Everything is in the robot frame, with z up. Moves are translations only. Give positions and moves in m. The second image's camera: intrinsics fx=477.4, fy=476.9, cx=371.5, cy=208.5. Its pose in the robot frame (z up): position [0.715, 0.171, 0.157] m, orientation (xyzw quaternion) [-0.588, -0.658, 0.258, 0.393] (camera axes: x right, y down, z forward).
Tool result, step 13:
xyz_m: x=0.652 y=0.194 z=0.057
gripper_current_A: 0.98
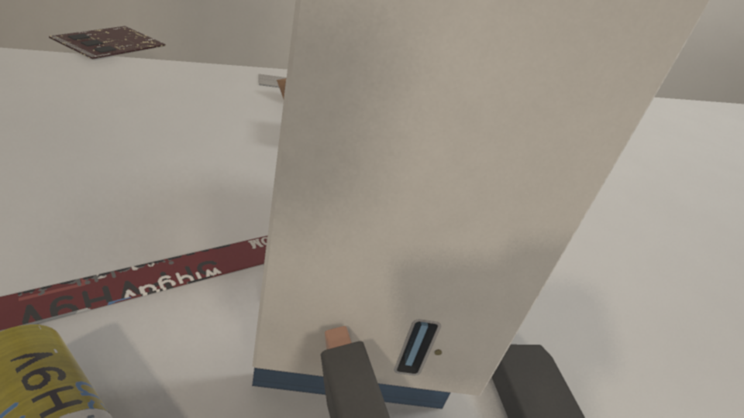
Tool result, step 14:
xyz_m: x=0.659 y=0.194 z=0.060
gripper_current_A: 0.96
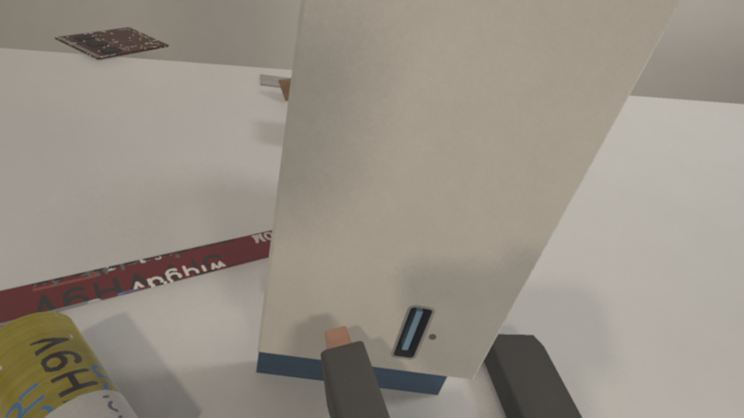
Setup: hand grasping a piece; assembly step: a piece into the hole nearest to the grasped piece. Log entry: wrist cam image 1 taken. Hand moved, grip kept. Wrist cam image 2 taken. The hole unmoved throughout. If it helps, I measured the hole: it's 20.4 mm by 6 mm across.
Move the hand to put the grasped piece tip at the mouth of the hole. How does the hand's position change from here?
x=-0.009 y=0.020 z=0.001
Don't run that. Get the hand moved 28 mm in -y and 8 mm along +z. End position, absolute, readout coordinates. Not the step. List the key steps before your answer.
Now at x=0.659 y=0.194 z=0.060
Move by x=0.000 y=-0.028 z=0.008
x: 0.659 + 0.000 = 0.659
y: 0.194 - 0.028 = 0.166
z: 0.060 + 0.008 = 0.068
So: x=0.659 y=0.166 z=0.068
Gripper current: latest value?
0.96 A
